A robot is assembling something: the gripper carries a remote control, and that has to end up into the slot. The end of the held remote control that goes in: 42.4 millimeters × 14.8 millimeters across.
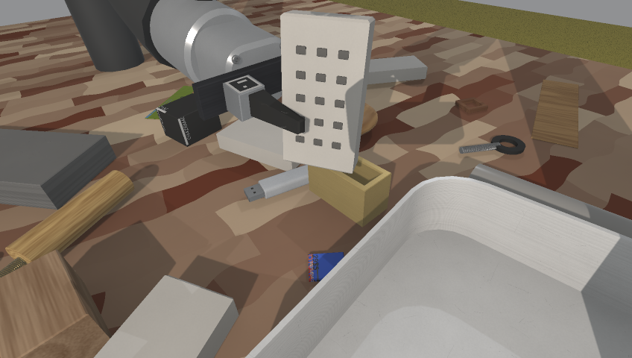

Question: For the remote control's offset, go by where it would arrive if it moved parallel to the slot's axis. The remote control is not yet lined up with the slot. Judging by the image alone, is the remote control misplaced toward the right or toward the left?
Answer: Toward the left
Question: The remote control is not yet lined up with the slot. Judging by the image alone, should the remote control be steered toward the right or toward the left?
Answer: Toward the right
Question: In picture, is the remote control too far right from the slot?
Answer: No
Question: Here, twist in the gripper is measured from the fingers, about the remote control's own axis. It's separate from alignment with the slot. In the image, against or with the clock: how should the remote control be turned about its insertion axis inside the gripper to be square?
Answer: with the clock
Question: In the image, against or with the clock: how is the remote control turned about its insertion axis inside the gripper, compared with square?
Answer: against the clock
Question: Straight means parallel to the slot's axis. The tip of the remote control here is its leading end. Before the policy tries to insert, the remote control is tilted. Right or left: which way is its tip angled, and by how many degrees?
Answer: Left, 4 degrees
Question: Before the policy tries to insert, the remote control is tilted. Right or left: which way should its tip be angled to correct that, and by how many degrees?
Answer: Right, 4 degrees
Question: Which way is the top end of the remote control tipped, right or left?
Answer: It's tipped right.
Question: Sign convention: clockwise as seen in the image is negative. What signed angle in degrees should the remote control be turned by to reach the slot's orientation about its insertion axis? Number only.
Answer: -30
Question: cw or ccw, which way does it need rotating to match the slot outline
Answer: cw
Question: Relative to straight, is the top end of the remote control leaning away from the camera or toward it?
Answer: It leans 5 degrees away from the camera.
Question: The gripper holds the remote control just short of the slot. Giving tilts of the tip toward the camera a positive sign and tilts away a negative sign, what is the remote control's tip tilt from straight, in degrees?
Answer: +5°
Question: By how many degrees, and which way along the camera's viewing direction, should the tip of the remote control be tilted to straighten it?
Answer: 5° away from the camera
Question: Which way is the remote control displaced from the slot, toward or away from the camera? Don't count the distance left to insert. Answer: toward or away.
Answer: toward
